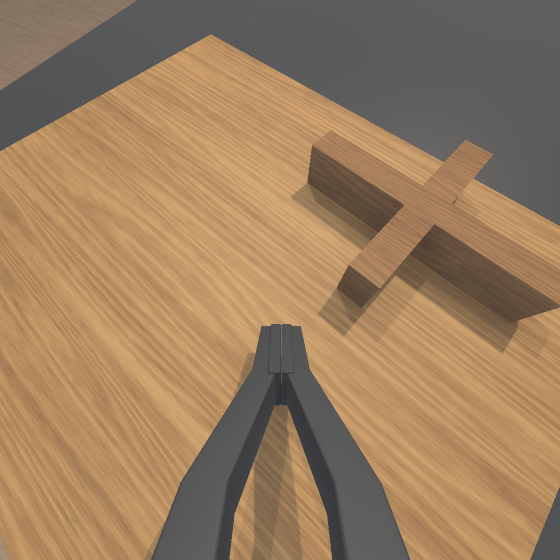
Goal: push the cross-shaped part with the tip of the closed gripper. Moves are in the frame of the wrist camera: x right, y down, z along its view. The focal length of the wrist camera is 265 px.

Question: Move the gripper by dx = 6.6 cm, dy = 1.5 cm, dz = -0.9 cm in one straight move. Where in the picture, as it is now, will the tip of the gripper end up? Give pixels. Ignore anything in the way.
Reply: (409, 373)

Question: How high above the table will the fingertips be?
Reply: 1.5 cm

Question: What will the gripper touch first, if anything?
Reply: Nothing

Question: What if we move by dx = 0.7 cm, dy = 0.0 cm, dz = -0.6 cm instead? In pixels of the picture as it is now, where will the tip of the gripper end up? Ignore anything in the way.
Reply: (293, 342)

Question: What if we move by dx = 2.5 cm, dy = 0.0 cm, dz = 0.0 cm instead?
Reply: (326, 340)

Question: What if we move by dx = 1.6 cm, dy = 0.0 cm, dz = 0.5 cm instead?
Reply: (309, 337)
